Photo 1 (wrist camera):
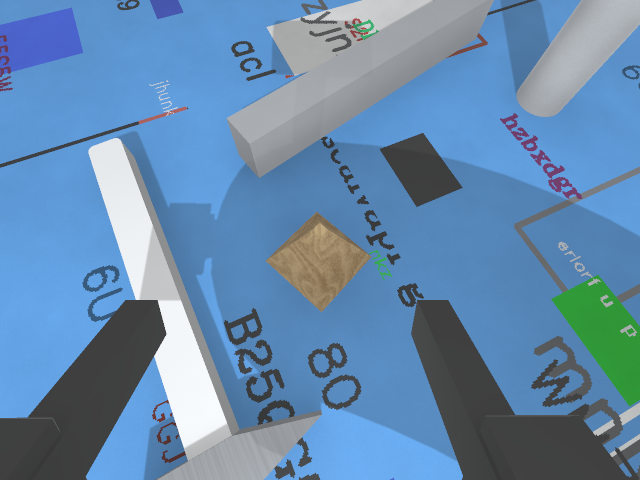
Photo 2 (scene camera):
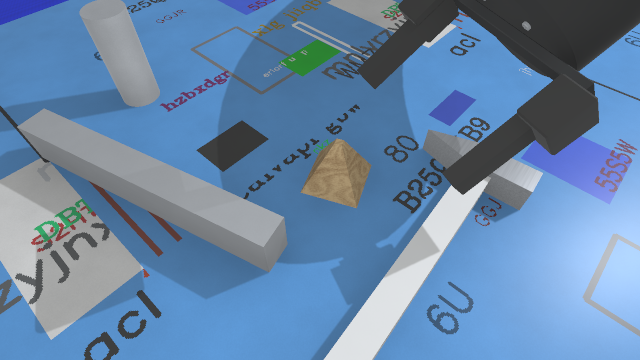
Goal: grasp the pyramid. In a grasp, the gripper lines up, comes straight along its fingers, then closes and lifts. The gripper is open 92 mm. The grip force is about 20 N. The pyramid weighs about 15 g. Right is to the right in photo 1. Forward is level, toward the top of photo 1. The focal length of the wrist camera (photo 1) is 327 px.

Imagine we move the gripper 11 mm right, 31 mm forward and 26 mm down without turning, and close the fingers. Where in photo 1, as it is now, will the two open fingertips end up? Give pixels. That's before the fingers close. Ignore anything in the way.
(221, 260) and (413, 261)

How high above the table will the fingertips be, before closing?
21 mm

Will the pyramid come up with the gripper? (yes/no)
no

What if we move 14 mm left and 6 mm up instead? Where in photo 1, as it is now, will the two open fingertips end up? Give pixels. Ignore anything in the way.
(116, 314) and (379, 313)

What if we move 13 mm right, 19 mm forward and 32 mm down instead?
(225, 288) and (416, 289)

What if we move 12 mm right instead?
(196, 317) and (446, 316)

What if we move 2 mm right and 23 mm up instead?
(136, 303) and (441, 303)

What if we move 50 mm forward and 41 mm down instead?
(212, 236) and (382, 236)

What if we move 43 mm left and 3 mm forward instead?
(44, 309) and (296, 309)

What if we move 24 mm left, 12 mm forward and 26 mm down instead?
(139, 298) and (342, 299)
